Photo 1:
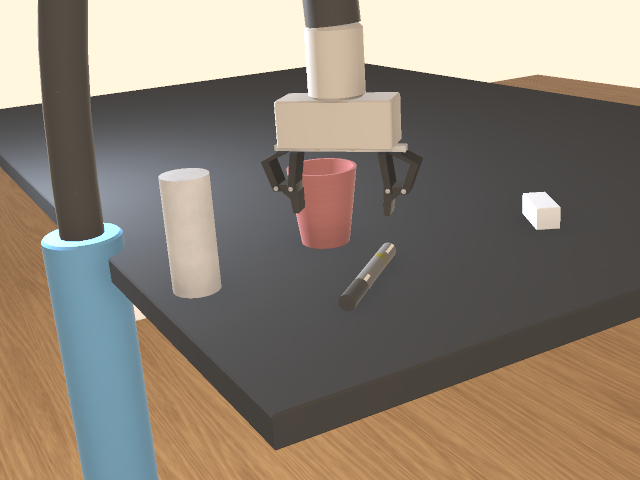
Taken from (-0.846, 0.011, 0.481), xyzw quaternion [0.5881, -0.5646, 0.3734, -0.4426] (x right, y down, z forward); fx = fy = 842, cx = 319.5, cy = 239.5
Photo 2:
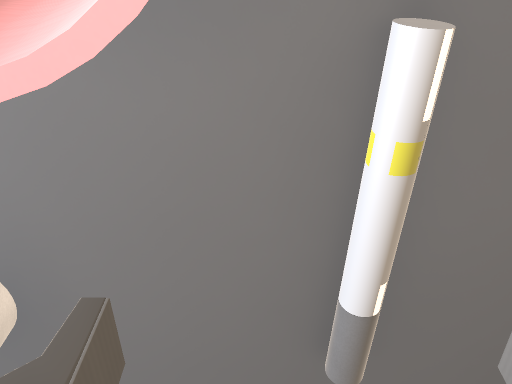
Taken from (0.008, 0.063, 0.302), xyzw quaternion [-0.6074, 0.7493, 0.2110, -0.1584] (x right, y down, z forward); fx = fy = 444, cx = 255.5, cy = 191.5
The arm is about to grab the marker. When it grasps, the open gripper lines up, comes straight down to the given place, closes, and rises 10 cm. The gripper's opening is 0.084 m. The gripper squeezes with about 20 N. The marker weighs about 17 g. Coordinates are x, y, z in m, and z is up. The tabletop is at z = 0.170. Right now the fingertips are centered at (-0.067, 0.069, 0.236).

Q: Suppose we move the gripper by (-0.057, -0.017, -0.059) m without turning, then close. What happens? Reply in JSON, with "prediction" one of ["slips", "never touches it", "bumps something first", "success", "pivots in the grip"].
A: {"prediction": "success"}

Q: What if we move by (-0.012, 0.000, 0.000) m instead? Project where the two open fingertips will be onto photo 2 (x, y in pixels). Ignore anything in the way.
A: (137, 368) and (506, 372)

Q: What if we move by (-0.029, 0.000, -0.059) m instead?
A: (193, 259) and (426, 260)
